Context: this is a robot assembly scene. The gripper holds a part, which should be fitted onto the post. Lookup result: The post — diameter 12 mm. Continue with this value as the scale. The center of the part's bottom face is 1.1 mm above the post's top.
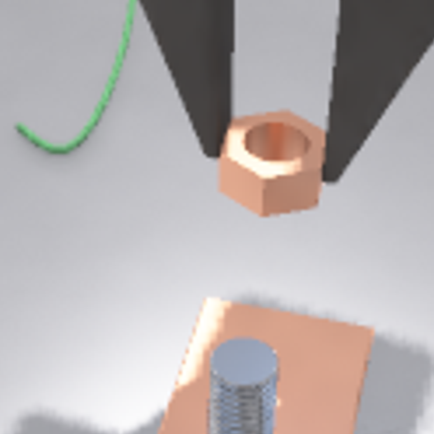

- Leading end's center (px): [273, 182]
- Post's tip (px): [244, 360]
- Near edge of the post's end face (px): [242, 385]
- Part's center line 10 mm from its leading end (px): [276, 143]
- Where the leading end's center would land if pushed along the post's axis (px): [272, 187]
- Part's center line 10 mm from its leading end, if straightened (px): [275, 142]
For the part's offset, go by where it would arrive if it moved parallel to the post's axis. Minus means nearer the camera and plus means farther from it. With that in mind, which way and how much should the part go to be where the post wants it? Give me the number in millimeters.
-47.4 mm
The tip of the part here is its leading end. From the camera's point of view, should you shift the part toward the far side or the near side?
The near side
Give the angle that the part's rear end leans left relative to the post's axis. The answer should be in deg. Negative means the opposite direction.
0
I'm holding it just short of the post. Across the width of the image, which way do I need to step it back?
To the left.
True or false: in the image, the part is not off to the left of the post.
True
